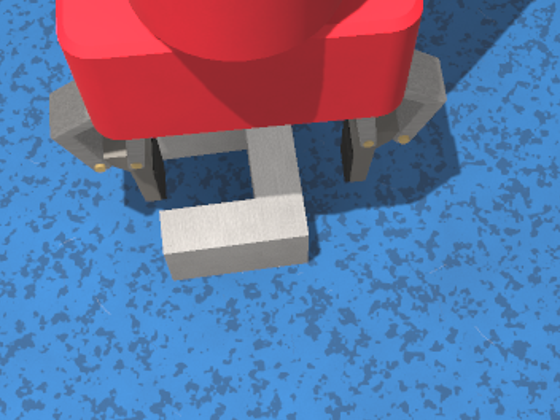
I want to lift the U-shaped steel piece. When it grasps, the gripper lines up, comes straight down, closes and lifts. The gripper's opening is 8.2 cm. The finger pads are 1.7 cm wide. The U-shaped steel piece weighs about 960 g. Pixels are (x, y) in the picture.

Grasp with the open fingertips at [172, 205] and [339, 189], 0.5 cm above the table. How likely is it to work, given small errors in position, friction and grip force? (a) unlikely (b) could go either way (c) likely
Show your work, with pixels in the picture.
Way in: clear.
The fingers overlap it by 2.8 cm from their tips.
Width at the pads: 2.1 cm
Once gripped, the pads press on it head-on.
Weight: about 960 g
Center of mass: [239, 174], 1.8 cm horizontally from the middle of where it's gripped
The pads can hold that.
Answer: c
